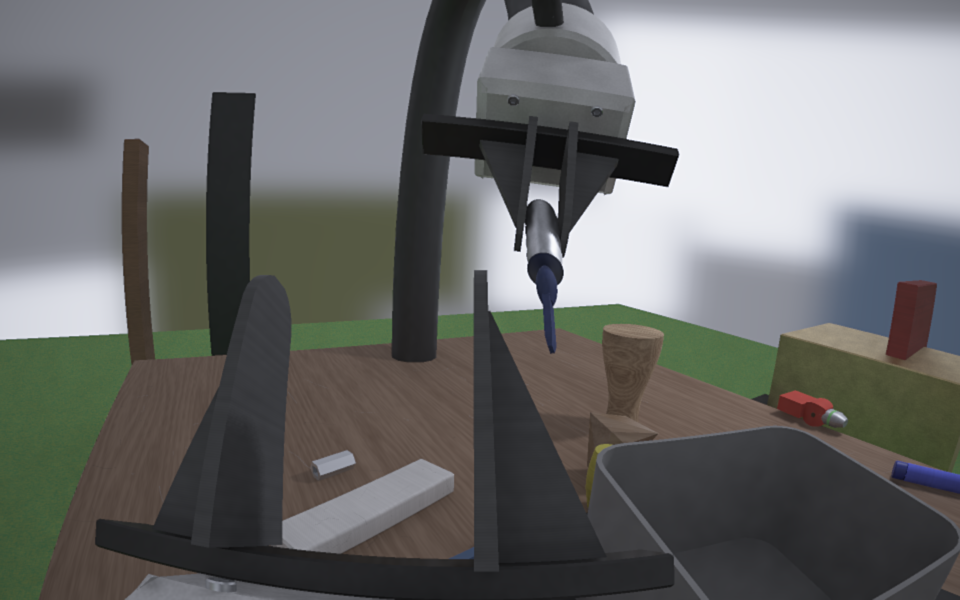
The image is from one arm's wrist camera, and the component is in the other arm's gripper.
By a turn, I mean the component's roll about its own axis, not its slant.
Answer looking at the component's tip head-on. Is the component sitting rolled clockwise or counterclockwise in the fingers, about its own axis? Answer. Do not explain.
counterclockwise
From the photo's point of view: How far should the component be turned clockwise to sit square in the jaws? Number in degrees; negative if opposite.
19
